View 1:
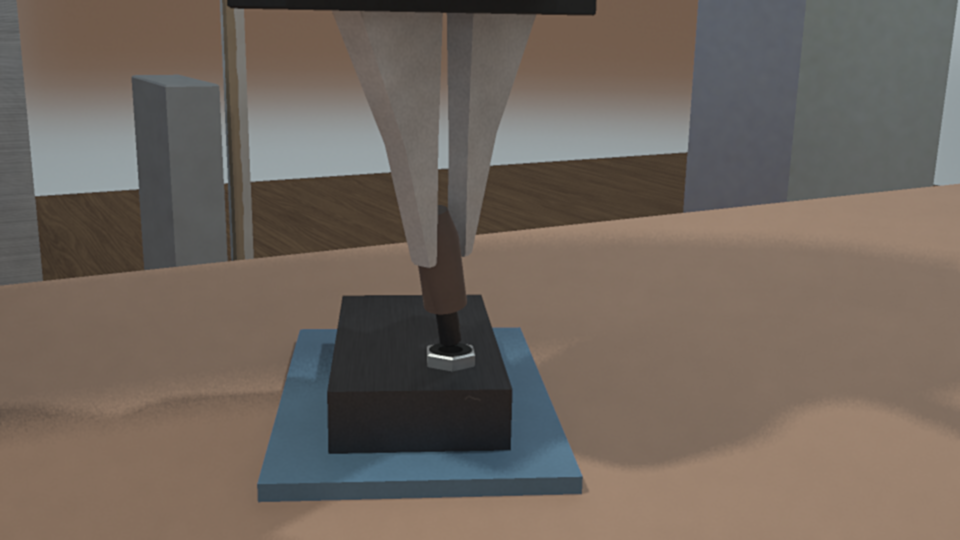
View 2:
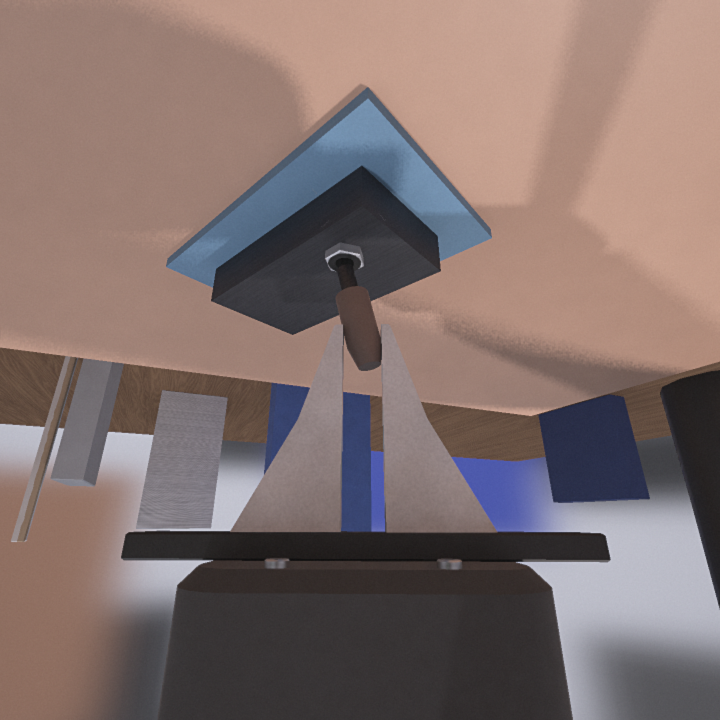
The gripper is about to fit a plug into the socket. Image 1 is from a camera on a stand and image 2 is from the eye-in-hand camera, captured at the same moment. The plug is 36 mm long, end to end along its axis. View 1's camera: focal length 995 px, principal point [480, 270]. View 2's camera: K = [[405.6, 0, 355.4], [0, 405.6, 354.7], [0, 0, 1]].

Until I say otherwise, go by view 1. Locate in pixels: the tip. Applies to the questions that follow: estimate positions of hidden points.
[450, 343]

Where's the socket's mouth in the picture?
[450, 349]

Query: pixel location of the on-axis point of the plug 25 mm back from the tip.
[438, 252]

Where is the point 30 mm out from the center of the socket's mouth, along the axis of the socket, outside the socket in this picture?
[452, 231]

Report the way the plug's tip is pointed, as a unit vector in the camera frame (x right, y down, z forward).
[0.10, 0.90, 0.42]

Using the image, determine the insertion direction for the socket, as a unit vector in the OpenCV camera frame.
[-0.02, 0.97, 0.25]

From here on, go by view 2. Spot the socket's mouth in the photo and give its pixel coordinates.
[344, 263]

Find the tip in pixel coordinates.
[344, 267]

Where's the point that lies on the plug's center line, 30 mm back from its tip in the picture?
[365, 349]

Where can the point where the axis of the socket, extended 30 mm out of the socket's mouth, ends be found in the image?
[343, 346]

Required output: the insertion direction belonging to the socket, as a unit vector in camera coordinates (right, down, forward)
[0.00, -0.93, 0.38]

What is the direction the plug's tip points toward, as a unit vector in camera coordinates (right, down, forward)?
[-0.22, -0.90, 0.38]

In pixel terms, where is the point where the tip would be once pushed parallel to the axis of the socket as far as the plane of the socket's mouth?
[344, 263]

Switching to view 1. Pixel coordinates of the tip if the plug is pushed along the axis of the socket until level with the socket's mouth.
[450, 349]

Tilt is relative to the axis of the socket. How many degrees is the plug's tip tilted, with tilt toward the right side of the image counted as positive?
7.3°

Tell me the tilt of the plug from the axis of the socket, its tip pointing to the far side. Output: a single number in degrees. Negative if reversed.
10.5

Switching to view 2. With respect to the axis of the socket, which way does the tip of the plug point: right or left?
Left

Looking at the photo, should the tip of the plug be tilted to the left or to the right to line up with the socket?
To the right.
